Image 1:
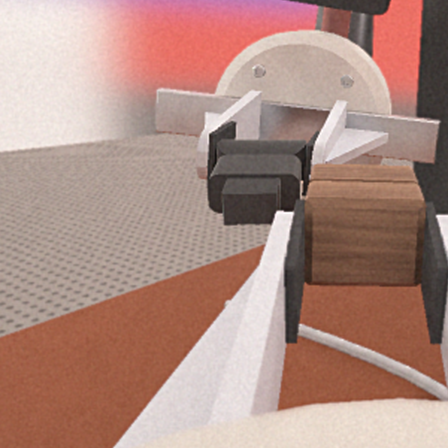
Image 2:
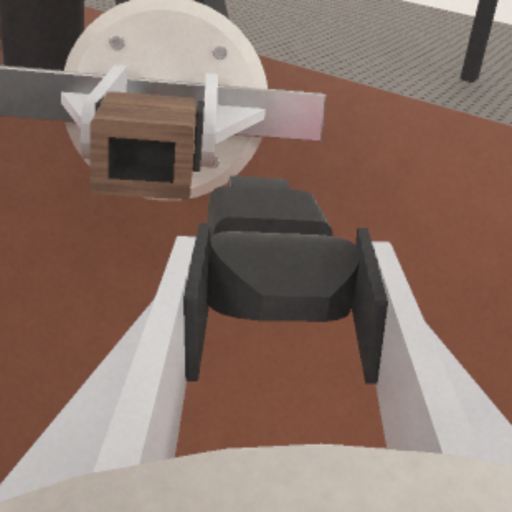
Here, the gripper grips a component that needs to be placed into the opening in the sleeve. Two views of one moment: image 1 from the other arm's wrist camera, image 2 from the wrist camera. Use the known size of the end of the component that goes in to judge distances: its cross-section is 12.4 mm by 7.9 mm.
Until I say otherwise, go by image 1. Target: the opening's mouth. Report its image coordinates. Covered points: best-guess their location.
(362, 202)
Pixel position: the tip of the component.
(250, 209)
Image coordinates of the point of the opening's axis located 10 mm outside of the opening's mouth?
(361, 189)
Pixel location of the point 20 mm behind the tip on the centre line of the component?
(257, 180)
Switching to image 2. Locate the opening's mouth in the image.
(141, 160)
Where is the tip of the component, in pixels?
(255, 193)
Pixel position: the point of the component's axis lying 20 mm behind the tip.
(268, 231)
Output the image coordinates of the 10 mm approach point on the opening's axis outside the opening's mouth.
(136, 177)
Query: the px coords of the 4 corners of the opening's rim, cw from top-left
(108, 136), (175, 141), (173, 183), (108, 178)
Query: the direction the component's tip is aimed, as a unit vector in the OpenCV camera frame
[-0.18, -0.37, 0.91]
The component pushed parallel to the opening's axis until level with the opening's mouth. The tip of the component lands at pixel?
(254, 184)
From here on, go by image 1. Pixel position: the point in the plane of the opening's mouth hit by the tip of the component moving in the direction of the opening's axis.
(246, 217)
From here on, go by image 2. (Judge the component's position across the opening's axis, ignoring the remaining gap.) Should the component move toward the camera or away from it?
toward
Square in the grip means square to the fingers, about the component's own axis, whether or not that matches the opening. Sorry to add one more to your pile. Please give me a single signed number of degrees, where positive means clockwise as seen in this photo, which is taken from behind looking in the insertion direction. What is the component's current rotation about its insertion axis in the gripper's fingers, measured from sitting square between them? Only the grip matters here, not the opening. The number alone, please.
4.5
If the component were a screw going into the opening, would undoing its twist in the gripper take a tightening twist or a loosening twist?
It would take a loosening twist of 4.5 degrees.
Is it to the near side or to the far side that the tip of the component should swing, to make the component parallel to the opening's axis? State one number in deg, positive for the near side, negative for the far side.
+2.5
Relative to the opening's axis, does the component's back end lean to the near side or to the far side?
near side
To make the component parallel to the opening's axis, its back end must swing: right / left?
left
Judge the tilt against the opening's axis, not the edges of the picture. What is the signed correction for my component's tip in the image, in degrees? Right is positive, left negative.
3.6°
